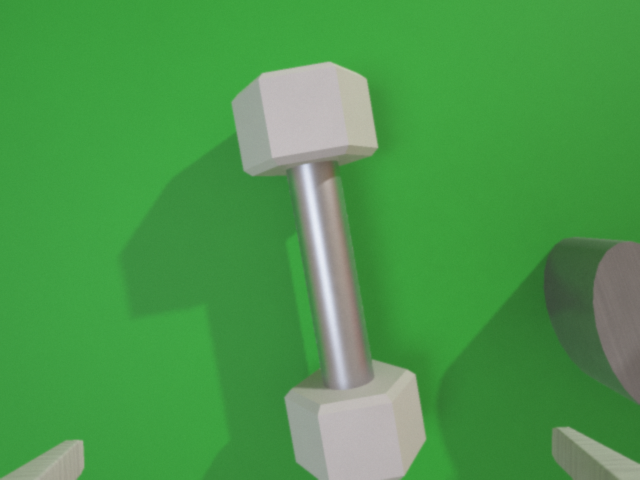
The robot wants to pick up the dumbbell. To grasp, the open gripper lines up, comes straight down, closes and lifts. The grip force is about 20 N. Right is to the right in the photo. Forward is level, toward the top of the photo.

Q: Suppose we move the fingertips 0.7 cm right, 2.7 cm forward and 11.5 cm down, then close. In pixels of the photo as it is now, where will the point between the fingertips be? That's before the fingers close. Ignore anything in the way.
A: (331, 273)

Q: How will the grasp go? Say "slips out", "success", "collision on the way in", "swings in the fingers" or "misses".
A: success

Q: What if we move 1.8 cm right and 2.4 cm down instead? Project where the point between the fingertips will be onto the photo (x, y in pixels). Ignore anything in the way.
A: (380, 405)

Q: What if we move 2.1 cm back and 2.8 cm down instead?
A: (318, 473)
